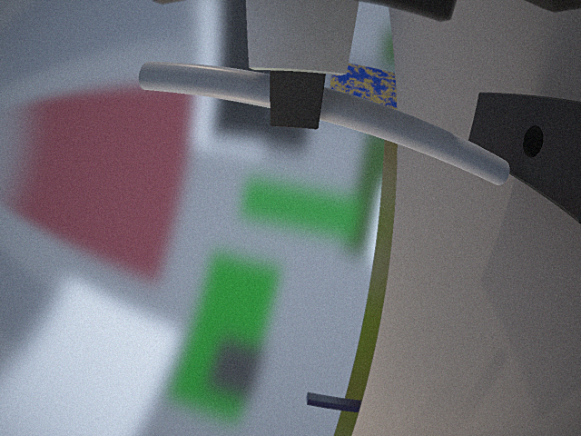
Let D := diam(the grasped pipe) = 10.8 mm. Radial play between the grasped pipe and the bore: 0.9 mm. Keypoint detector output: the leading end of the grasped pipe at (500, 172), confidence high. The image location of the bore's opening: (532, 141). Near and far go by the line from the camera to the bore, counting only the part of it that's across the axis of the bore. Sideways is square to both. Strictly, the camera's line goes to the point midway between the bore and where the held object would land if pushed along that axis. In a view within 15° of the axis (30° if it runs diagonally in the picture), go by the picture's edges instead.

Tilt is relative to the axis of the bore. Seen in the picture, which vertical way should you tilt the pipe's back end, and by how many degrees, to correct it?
Down, 6°
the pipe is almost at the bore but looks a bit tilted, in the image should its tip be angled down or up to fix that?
its tip should be angled up.
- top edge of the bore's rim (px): (536, 125)
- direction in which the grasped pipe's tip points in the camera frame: [0.97, 0.24, 0.04]
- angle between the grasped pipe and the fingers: 83 degrees
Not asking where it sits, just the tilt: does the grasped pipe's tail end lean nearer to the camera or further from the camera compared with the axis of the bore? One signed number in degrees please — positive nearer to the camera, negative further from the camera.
8
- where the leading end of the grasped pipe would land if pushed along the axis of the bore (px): (508, 175)
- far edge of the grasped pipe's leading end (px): (493, 168)
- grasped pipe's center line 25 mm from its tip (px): (456, 151)
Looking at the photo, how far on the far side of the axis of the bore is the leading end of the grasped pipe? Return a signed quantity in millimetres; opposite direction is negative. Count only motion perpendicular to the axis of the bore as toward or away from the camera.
9.4
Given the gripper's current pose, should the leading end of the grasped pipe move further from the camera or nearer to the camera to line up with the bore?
nearer
